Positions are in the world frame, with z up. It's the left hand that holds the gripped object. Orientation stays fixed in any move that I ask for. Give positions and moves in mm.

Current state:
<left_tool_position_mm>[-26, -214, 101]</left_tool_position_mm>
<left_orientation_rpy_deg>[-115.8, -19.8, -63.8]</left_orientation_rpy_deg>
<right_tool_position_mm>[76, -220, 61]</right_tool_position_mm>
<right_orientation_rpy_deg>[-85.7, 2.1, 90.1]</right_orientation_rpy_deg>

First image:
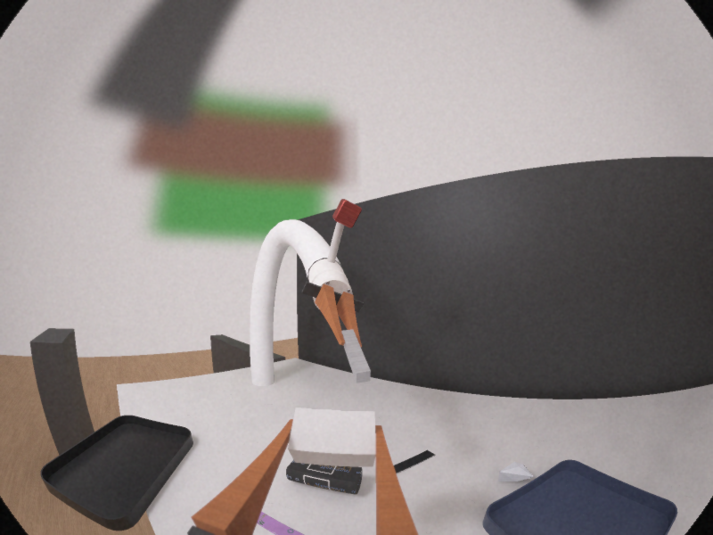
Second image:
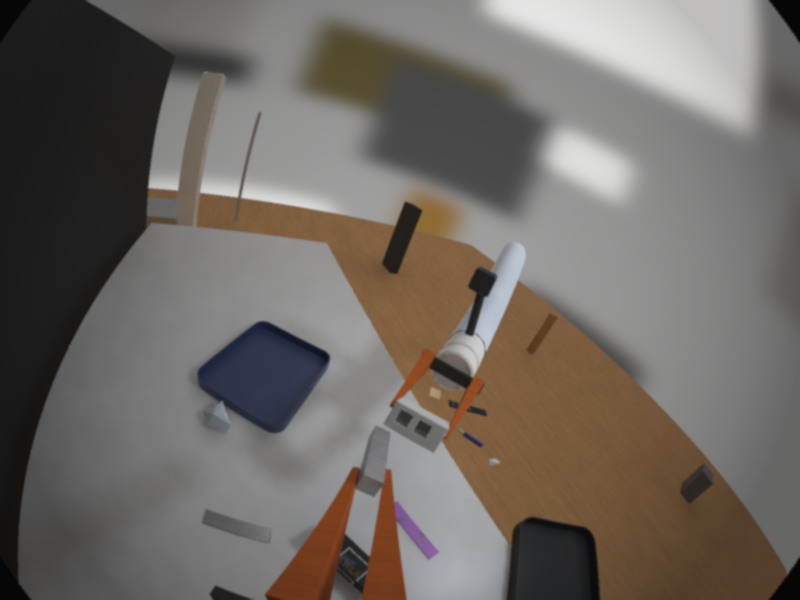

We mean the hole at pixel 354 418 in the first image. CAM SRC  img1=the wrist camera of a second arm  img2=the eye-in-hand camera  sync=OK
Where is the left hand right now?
[-26, -214, 101]

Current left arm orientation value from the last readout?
[-115.8, -19.8, -63.8]

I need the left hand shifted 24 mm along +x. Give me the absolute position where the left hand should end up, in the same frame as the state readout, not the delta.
[-2, -214, 101]
